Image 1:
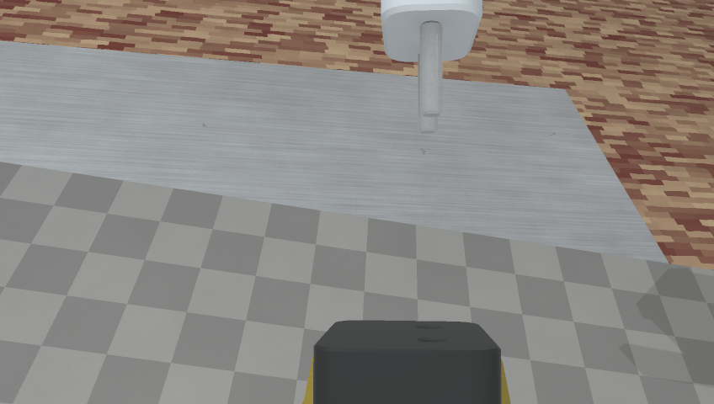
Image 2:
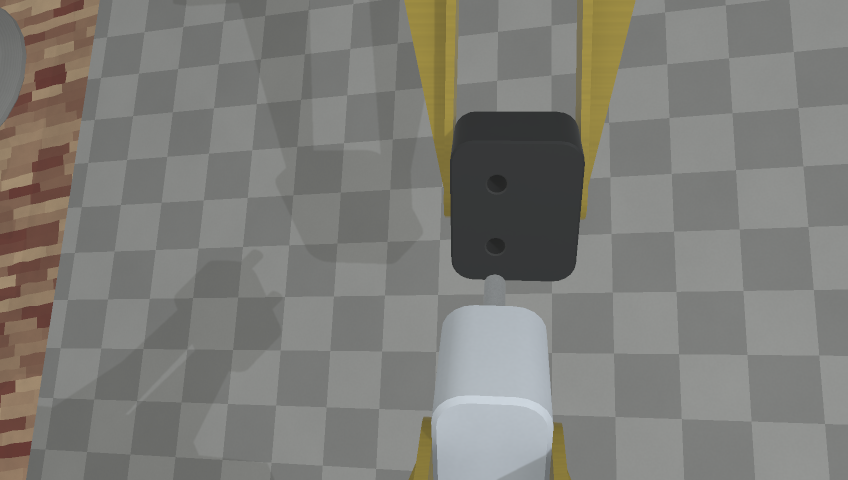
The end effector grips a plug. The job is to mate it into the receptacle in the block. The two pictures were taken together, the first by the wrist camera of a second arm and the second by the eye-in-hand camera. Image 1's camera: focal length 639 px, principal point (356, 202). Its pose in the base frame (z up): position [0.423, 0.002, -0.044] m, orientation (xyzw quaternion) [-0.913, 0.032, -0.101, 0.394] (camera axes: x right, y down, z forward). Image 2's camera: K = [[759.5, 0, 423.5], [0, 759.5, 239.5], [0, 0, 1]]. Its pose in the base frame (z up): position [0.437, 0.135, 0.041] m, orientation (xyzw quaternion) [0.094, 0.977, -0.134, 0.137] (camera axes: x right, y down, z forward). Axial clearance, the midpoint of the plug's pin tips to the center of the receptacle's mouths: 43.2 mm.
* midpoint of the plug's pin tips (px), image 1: (429, 124)

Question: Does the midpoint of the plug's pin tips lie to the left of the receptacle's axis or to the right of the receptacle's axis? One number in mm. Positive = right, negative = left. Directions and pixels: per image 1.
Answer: 0
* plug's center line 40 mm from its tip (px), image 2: (491, 462)
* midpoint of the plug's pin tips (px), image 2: (494, 317)
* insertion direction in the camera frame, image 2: [0.09, -0.53, 0.84]

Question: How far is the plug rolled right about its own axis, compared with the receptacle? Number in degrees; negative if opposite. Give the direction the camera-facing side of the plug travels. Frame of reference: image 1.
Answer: 0
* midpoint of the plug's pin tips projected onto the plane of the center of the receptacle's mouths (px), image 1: (430, 332)
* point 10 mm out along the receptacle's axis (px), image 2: (495, 236)
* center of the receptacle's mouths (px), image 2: (496, 216)
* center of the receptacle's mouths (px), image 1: (430, 332)
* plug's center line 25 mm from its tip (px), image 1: (429, 7)

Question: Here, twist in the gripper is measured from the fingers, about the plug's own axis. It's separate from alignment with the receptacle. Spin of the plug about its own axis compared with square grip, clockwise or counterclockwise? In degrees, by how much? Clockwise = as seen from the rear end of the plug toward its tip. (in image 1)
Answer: 0°
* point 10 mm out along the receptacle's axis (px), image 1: (429, 283)
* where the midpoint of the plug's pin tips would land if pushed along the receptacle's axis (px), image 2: (496, 216)
